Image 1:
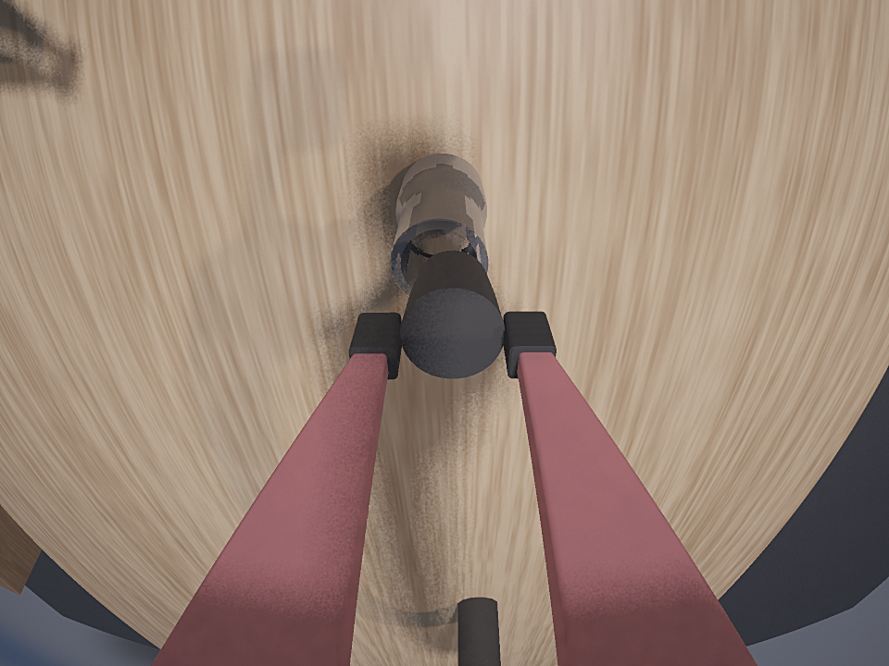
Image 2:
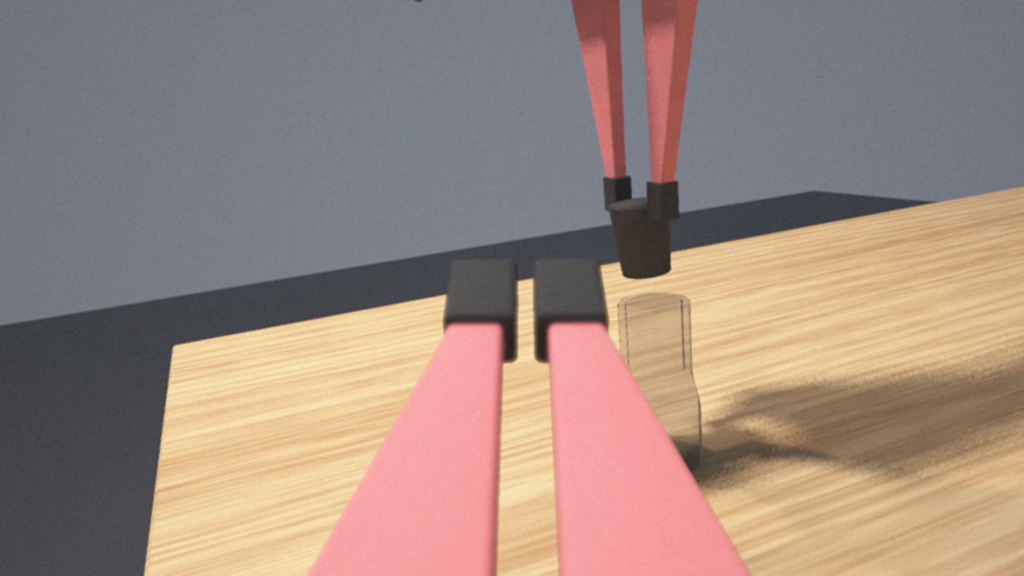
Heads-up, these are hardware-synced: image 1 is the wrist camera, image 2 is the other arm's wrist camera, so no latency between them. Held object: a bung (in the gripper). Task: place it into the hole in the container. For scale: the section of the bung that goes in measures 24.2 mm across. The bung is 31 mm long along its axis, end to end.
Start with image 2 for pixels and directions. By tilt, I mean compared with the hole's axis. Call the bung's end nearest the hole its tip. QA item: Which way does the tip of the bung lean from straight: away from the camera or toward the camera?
The tip leans 2.8° away from the camera.
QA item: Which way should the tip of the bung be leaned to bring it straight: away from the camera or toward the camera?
The tip should be leaned 2.8° toward the camera.
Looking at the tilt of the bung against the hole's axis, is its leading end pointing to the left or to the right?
right
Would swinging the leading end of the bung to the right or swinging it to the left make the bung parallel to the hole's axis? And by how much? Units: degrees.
left, 4.1 degrees
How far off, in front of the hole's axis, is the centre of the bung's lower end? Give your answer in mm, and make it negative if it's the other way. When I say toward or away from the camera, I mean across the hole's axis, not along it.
-4
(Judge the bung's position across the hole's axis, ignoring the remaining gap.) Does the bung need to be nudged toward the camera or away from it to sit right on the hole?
Toward it
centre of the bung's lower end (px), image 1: (452, 283)
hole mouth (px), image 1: (439, 265)
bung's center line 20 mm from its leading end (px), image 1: (452, 314)
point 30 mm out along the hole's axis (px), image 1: (437, 315)
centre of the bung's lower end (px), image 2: (646, 271)
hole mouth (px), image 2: (653, 301)
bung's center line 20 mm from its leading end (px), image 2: (641, 227)
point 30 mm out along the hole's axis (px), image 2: (650, 234)
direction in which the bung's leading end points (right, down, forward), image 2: [0.17, 0.94, 0.28]
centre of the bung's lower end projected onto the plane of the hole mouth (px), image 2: (647, 299)
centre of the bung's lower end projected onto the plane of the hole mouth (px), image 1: (452, 264)
